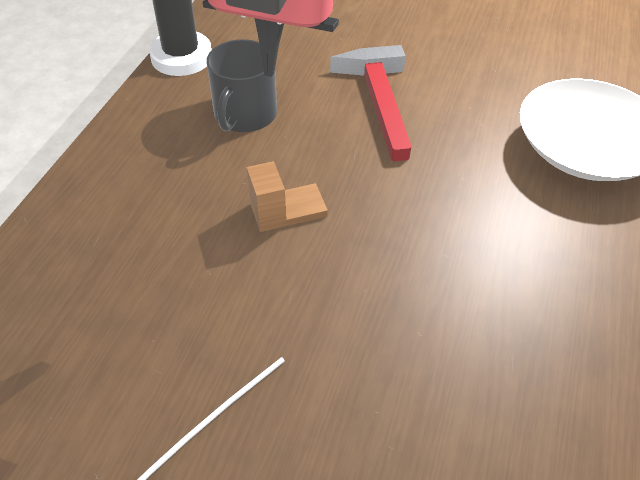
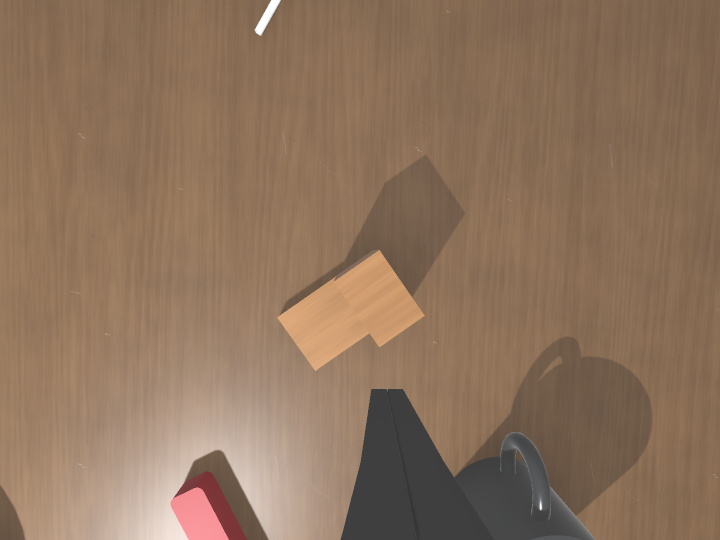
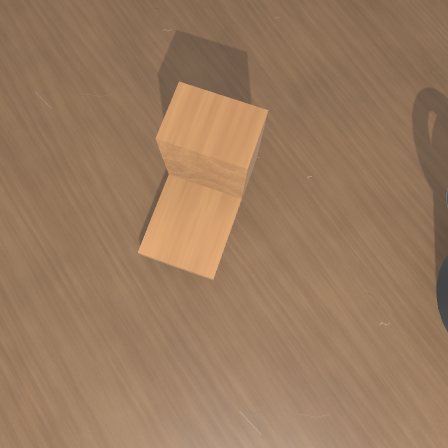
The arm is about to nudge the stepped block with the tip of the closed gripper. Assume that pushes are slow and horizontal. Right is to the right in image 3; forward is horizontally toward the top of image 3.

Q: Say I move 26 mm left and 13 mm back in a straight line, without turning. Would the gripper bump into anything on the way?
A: No
